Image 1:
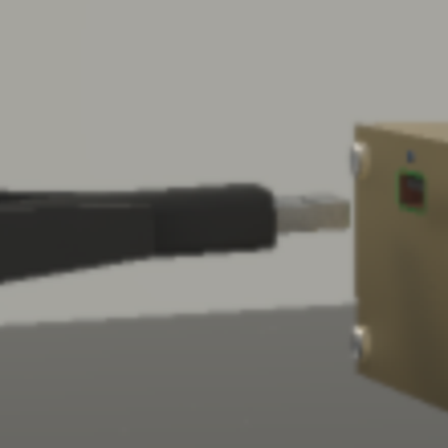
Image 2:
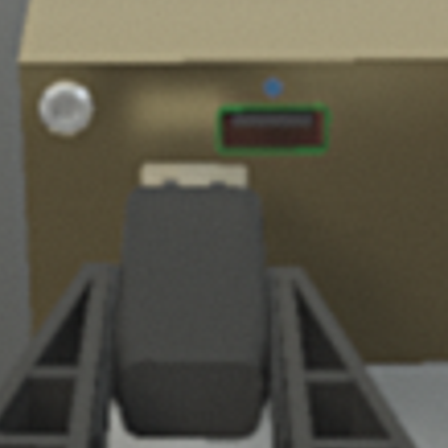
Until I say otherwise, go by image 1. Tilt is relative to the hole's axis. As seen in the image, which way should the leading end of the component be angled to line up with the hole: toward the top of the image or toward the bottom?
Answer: bottom
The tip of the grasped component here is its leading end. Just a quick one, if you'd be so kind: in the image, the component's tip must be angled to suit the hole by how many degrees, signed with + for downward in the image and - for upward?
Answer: +2°
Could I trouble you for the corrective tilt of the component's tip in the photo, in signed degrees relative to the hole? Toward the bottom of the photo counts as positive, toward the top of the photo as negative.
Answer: +2°
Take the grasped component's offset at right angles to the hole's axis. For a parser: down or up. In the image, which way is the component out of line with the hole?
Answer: down
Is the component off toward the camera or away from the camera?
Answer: away from the camera
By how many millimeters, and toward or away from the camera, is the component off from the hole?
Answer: 10.1 mm away from the camera.
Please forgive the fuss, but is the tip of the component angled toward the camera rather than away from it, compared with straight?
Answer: Yes
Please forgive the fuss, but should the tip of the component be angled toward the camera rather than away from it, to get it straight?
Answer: No
